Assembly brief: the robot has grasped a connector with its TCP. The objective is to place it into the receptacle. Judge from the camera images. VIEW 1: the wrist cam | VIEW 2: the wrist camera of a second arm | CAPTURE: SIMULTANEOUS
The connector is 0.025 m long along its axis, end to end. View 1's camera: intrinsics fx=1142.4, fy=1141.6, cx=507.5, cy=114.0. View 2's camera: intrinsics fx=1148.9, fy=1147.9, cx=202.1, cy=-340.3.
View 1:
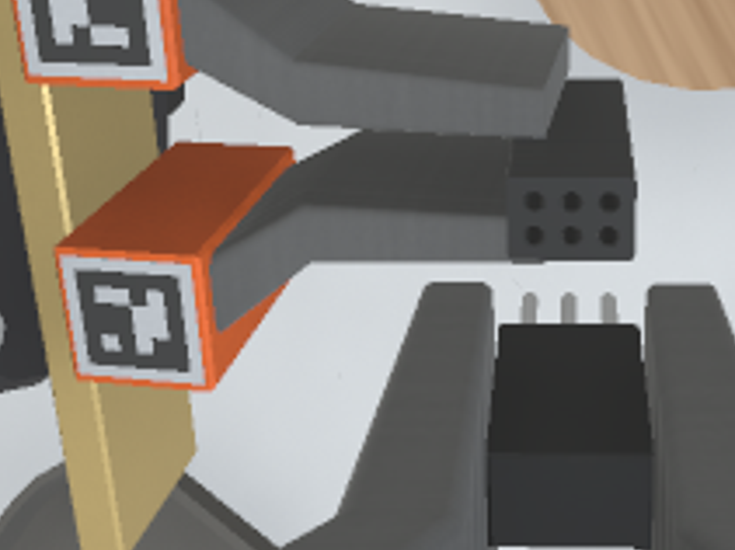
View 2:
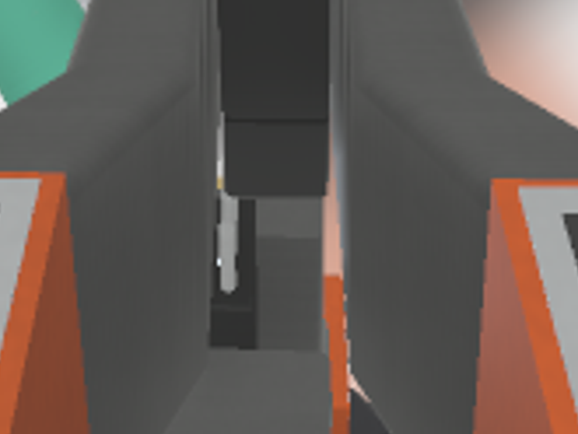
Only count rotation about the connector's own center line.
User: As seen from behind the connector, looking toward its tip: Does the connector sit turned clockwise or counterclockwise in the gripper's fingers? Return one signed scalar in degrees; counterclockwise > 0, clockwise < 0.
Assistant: 0
